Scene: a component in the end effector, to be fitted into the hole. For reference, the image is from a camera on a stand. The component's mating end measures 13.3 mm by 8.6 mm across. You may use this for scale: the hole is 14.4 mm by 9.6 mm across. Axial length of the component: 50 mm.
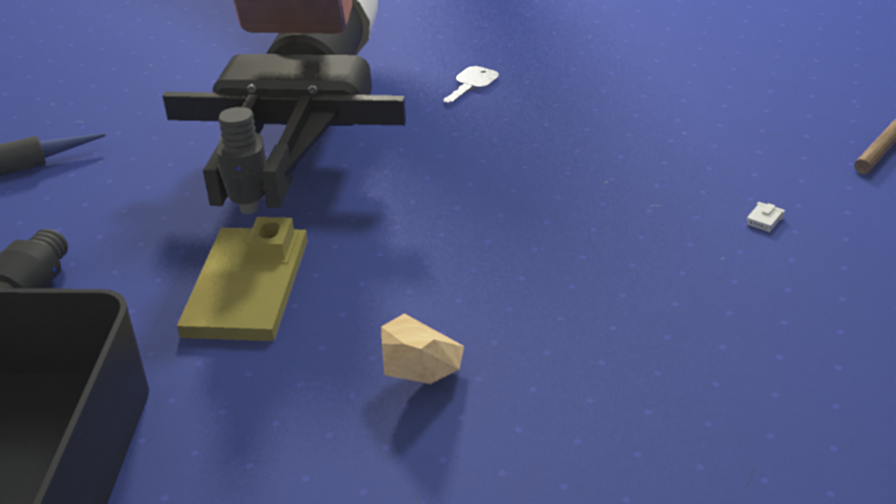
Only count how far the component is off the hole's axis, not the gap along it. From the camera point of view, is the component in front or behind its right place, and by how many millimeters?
In front, 1.7 mm
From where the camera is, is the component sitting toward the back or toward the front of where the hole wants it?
front
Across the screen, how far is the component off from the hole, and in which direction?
7.9 mm to the left
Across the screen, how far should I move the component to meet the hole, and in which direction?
7.9 mm to the right
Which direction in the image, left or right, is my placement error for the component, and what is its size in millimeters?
Left, 7.9 mm
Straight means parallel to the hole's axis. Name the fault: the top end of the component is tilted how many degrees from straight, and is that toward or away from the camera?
5.9 degrees away from the camera
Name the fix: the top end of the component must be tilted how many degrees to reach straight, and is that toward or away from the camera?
5.9 degrees toward the camera
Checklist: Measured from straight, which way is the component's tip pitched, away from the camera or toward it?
The tip is pitched 5.9° toward the camera.
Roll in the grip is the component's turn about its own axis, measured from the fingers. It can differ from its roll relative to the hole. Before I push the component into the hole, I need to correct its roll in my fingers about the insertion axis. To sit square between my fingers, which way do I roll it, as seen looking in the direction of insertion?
Clockwise
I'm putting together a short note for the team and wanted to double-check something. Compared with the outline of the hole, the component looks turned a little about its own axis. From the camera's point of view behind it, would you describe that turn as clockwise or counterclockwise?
Counterclockwise
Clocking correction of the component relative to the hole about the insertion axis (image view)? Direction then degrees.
CW 10.1 deg
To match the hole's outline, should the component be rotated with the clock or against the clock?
with
